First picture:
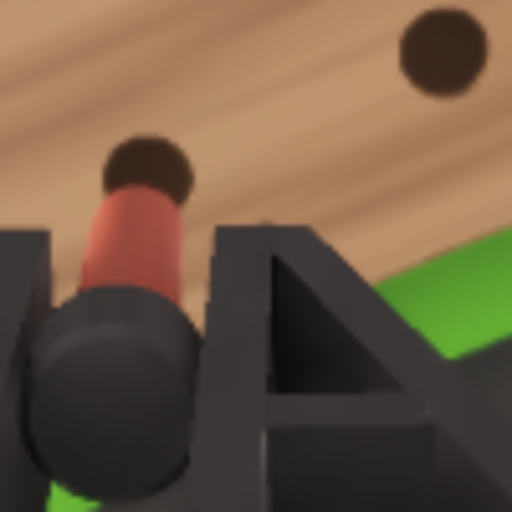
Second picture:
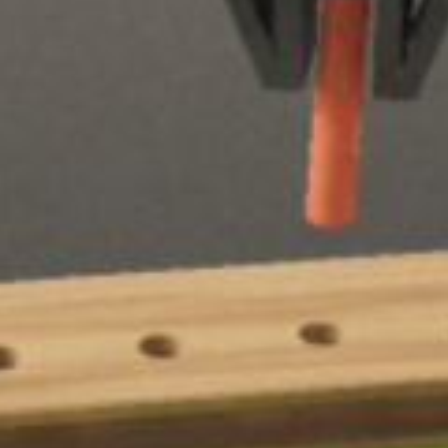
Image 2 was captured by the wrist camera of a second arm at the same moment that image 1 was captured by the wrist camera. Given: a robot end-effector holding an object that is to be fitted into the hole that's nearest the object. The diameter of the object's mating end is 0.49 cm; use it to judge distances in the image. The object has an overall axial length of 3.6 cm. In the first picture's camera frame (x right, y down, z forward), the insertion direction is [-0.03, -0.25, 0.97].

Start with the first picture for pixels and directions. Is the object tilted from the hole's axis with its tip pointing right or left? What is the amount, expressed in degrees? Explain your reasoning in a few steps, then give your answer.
Tip at (137, 233)
30 mm back along its center line: (117, 381)
If it were straight, that would be at (102, 379)
The difference has a component of 15.2 px right
At about 23.99 px/mm, that's 15.2 / 23.99 = 0.6 mm
Its back end leans asin(0.6 / 30) = 1° that way, so its tip points left
Answer: left, 1°
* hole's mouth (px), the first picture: (148, 180)
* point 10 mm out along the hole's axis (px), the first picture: (139, 214)
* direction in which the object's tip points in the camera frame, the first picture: [-0.05, -0.25, 0.97]
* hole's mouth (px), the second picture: (321, 334)
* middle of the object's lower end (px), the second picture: (329, 215)
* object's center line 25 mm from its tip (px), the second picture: (345, 5)
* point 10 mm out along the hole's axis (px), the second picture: (326, 256)
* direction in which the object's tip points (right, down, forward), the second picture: [0.00, 0.88, 0.48]
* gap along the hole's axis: 15.2 mm
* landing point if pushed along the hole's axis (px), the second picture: (323, 333)
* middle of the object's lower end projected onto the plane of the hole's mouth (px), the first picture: (151, 178)
